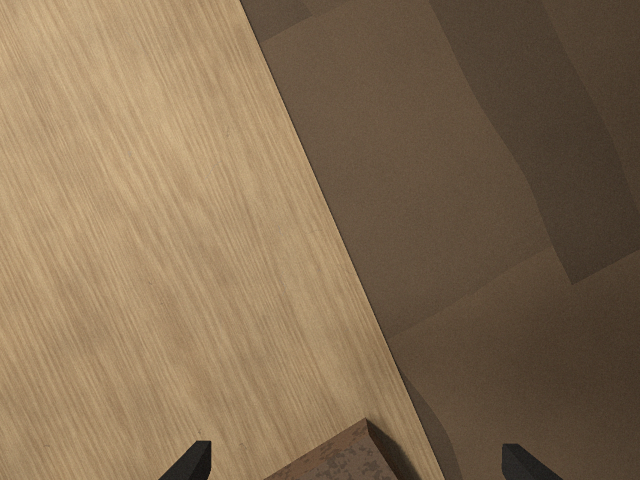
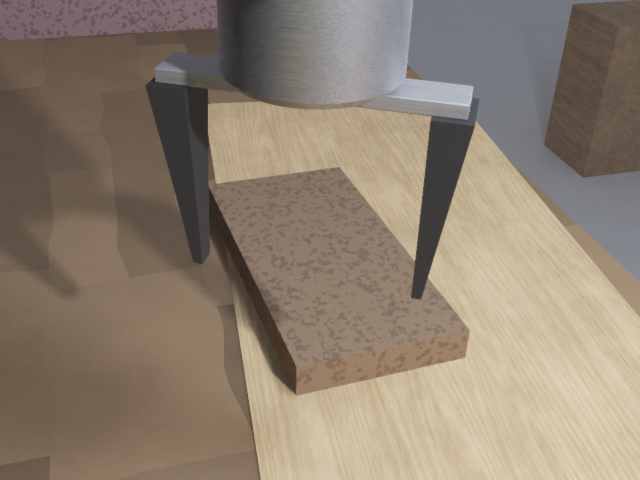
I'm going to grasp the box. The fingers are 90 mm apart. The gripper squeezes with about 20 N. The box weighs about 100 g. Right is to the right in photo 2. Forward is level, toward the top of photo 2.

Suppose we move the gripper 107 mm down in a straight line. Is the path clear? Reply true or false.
false
